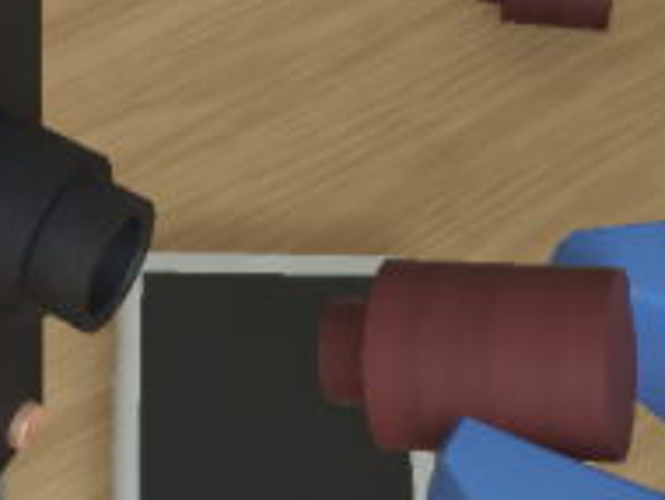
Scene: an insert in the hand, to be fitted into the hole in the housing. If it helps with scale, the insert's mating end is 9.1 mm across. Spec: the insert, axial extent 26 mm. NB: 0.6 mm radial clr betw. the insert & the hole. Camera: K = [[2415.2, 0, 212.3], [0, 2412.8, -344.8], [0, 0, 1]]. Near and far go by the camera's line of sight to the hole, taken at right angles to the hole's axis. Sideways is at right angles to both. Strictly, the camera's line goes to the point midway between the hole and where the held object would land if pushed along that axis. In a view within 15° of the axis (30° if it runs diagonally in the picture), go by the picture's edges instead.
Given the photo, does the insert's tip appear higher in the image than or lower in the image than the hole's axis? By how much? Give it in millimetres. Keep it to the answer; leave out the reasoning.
1.8 mm higher
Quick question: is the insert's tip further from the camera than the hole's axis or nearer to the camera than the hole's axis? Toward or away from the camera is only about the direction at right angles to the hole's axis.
Nearer
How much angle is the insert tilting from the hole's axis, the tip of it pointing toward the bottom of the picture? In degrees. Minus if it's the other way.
22
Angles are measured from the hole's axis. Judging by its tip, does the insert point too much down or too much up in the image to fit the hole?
down
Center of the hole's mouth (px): (118, 266)
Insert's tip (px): (331, 350)
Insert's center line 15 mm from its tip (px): (493, 358)
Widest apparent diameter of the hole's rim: 109 px
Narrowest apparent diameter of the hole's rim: 33 px
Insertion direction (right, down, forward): [-0.87, -0.33, 0.37]
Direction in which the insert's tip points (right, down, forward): [-0.95, 0.05, 0.32]
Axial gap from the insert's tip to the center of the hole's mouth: 24.8 mm
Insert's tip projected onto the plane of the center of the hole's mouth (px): (101, 236)
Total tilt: 22 degrees
